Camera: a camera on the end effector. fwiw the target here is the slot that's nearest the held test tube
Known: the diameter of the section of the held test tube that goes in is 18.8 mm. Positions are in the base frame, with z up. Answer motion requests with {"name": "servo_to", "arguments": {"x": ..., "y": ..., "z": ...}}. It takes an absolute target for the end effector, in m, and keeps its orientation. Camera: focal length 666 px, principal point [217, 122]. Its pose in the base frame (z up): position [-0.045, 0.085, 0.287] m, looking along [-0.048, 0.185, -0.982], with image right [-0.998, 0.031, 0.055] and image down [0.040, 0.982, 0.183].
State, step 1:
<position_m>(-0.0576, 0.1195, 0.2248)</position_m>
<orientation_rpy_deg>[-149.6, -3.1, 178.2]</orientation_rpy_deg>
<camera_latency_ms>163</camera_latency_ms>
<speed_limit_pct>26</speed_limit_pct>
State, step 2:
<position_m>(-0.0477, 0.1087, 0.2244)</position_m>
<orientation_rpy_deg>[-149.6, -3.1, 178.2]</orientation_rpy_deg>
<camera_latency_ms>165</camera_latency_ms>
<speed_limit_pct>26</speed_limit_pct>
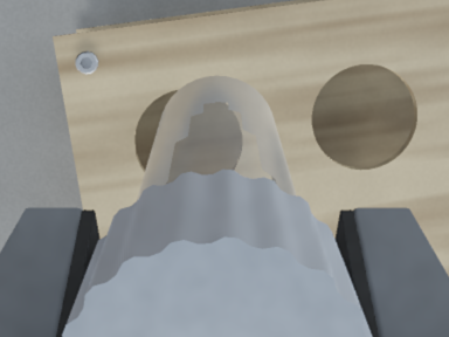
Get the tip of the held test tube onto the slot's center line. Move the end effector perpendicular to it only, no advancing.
{"name": "servo_to", "arguments": {"x": -0.0430, "y": 0.1144, "z": 0.2244}}
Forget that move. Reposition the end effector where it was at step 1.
{"name": "servo_to", "arguments": {"x": -0.0576, "y": 0.1195, "z": 0.2248}}
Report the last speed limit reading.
26%
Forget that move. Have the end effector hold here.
{"name": "servo_to", "arguments": {"x": -0.0477, "y": 0.1087, "z": 0.2244}}
